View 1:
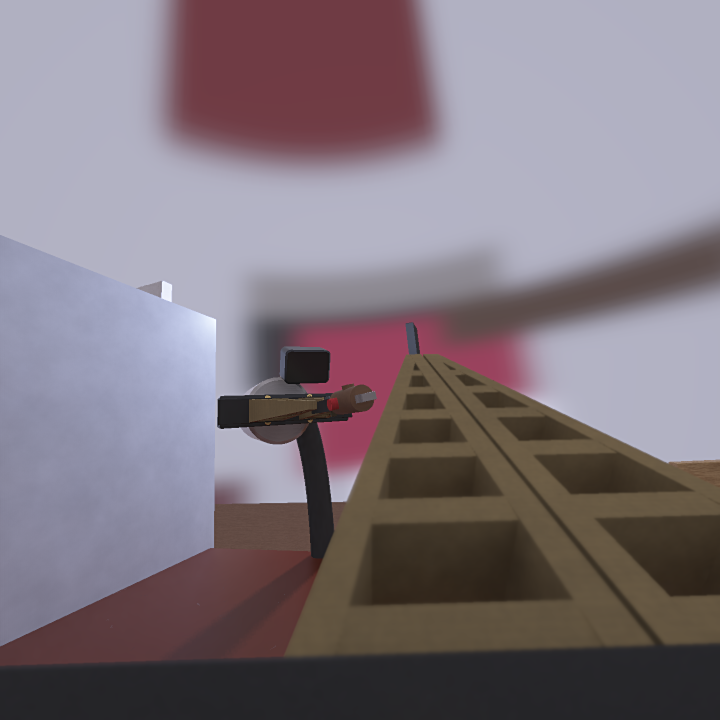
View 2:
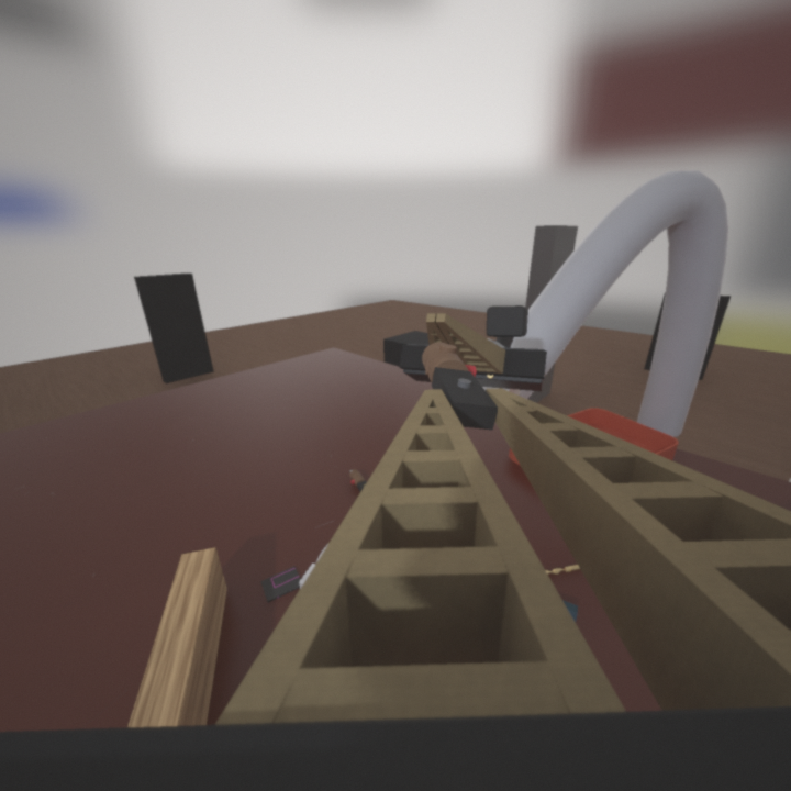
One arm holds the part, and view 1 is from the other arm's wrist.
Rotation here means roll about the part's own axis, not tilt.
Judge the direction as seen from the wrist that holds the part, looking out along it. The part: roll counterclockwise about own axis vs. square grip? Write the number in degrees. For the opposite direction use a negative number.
-9
